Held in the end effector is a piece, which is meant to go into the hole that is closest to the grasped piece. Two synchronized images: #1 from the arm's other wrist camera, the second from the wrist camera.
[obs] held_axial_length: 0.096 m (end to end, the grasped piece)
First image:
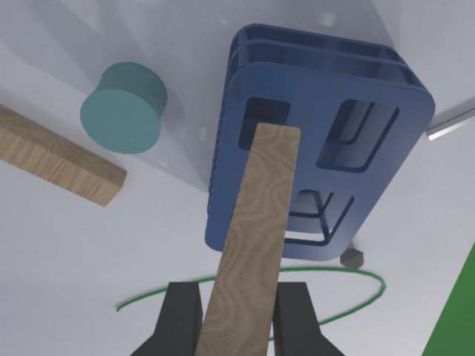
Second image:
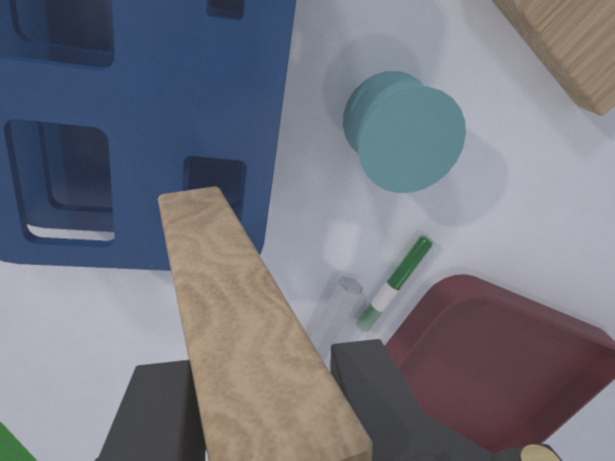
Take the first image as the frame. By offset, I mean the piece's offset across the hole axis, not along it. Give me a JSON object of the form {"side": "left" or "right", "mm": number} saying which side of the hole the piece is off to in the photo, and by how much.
{"side": "right", "mm": 5}
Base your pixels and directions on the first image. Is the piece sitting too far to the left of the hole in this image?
No
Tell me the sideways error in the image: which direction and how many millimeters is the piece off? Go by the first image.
Right, 5 mm
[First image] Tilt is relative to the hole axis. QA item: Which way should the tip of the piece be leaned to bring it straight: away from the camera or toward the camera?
The tip should be leaned 4° away from the camera.
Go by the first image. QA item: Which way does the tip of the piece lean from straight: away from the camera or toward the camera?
The tip leans 4° toward the camera.
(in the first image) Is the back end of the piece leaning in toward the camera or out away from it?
away
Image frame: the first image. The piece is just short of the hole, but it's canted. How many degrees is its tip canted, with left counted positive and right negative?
-13°
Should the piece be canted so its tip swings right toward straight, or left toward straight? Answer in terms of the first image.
Left
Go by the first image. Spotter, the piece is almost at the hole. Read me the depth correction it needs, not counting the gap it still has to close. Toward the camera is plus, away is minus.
-1 mm
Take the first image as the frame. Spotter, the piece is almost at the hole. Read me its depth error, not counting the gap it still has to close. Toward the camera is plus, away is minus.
+1 mm
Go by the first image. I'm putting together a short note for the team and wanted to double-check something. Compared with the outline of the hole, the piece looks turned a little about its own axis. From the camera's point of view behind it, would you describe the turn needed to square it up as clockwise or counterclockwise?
Clockwise
